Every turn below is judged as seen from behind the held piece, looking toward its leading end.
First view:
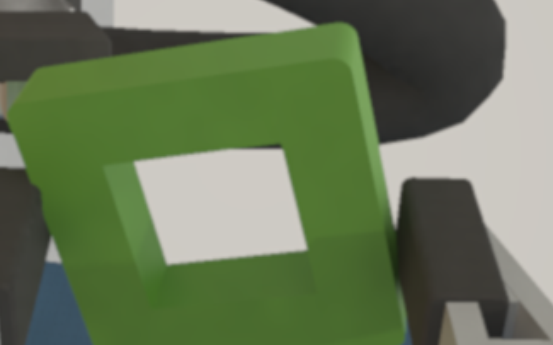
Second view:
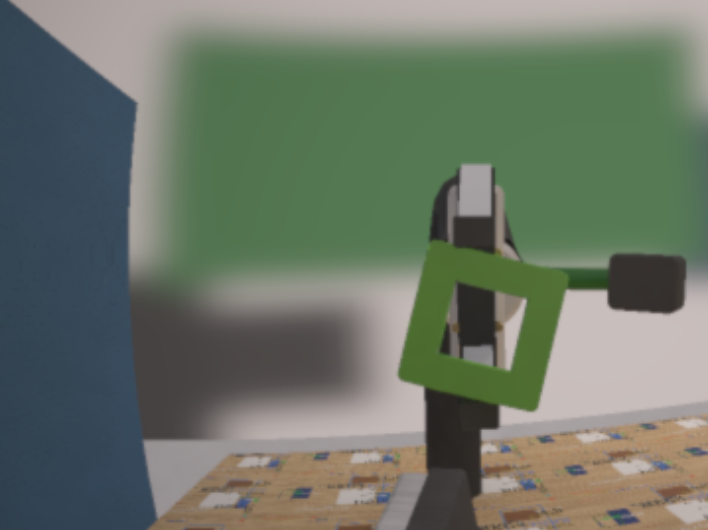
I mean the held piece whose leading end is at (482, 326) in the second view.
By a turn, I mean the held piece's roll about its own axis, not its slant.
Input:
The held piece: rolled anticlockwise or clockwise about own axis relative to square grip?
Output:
Anticlockwise

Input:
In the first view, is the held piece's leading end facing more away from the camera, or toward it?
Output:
Away

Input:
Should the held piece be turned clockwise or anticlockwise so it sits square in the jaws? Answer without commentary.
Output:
Clockwise
